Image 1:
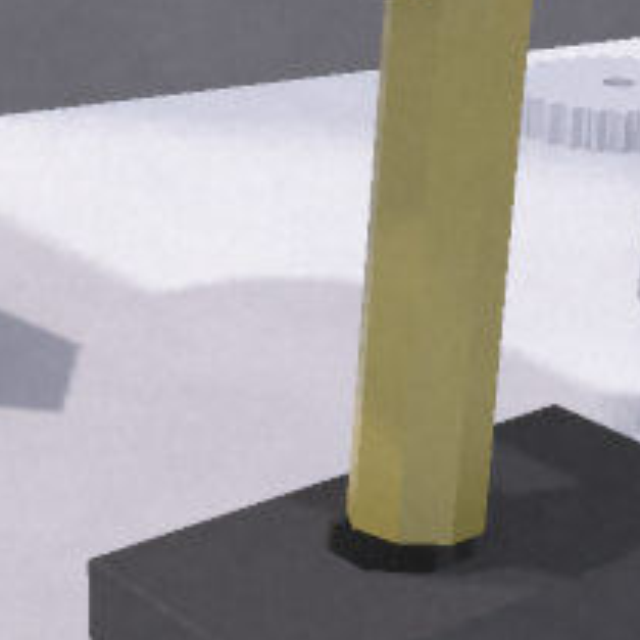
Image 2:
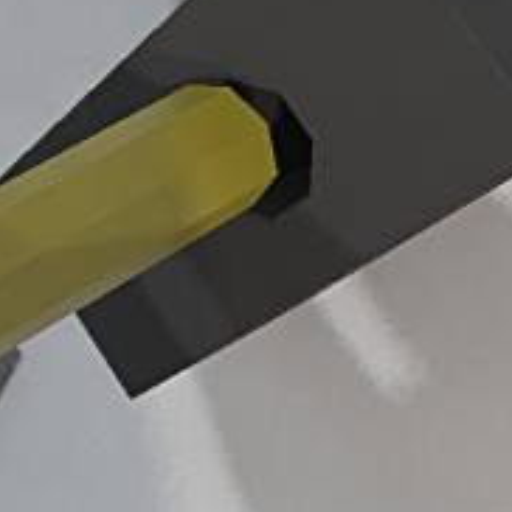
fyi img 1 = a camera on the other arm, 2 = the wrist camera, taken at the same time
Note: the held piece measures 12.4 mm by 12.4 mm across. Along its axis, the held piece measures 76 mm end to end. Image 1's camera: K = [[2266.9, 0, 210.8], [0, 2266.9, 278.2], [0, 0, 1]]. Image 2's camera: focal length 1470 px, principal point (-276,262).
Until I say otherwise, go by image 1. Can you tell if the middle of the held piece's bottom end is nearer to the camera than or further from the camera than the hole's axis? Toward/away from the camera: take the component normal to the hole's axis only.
nearer
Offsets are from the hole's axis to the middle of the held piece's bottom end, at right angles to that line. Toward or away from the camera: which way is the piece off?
Toward the camera
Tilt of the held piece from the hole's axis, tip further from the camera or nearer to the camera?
nearer
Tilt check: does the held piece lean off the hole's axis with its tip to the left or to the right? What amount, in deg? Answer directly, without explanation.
left, 2.9°
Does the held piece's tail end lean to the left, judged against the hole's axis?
no
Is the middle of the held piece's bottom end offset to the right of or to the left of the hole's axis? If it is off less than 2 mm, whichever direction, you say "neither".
neither
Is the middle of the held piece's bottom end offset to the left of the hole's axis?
no
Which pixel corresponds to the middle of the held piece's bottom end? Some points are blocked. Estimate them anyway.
(414,520)
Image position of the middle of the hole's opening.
(400,538)
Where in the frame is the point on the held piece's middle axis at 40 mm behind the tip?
(449,103)
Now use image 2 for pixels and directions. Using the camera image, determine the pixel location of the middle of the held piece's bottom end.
(220,144)
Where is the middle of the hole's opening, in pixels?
(249,152)
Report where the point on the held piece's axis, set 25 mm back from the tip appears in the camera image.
(35,250)
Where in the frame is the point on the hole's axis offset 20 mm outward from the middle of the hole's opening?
(112,216)
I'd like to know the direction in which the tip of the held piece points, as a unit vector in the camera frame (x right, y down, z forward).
[0.81, -0.42, 0.40]
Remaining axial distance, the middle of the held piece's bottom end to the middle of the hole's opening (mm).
3 mm
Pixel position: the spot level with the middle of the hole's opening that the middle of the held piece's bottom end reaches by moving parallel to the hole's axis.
(238,136)
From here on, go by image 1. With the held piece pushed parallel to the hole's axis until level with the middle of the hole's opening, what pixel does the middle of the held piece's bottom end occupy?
(413,545)
